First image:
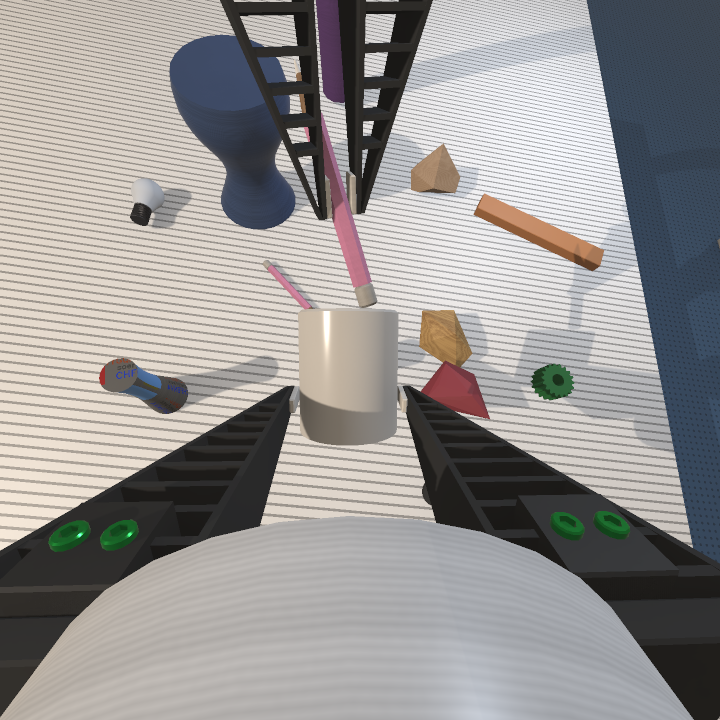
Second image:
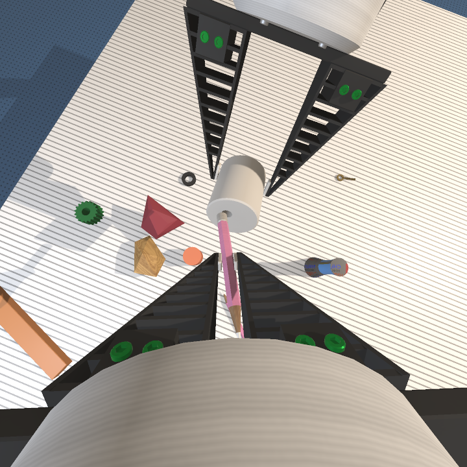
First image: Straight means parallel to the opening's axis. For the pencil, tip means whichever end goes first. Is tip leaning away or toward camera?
away
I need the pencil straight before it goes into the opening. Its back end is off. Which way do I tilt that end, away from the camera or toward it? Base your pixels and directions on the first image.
Away from the camera.
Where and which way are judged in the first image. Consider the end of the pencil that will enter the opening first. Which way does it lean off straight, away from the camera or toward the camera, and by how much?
Away from the camera, 9°
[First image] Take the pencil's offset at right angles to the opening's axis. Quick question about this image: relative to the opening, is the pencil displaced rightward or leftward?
It's displaced rightward.
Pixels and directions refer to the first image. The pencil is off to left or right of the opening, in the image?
Right
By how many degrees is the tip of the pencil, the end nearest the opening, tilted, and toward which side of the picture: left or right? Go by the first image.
17° to the right
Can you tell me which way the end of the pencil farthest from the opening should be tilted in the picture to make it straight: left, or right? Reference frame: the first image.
Right
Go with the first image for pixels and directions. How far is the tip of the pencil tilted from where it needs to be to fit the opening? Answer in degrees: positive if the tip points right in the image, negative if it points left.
+17°
